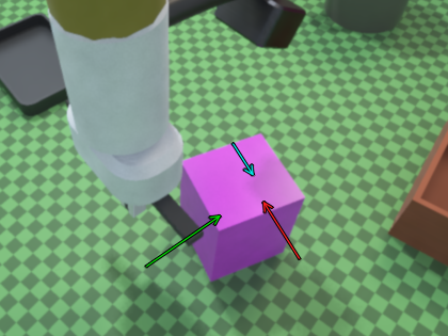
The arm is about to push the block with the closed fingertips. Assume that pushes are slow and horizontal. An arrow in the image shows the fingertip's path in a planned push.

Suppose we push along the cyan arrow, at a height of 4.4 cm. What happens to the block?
It slides, and turns clockwise by about 25° (seen from above).
